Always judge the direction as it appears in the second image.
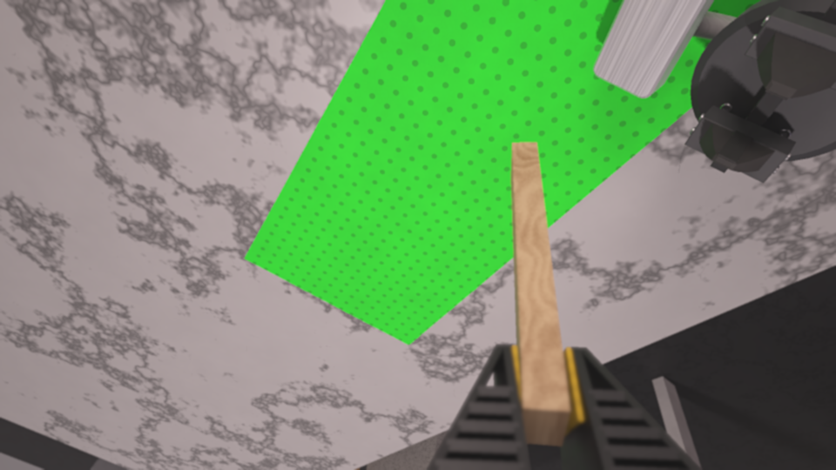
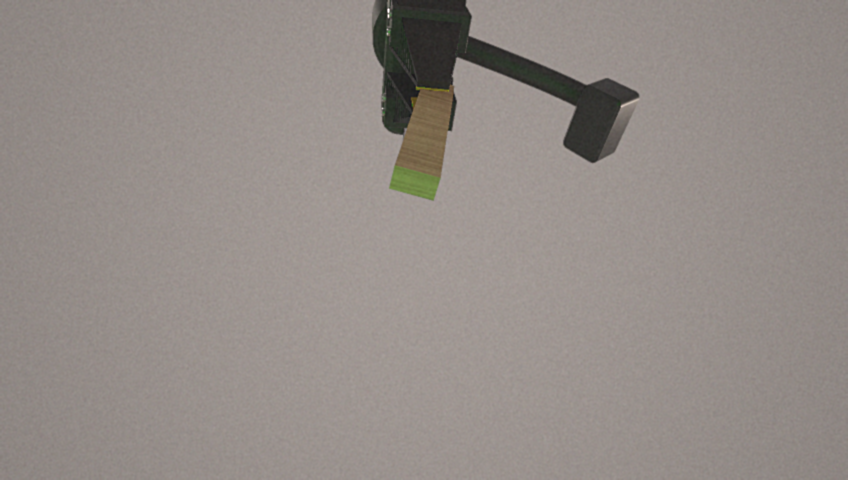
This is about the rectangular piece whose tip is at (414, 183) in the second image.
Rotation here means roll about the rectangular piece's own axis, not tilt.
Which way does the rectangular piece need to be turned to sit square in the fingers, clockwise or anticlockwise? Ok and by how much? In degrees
7° anticlockwise
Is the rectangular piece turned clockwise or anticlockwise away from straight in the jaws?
Clockwise
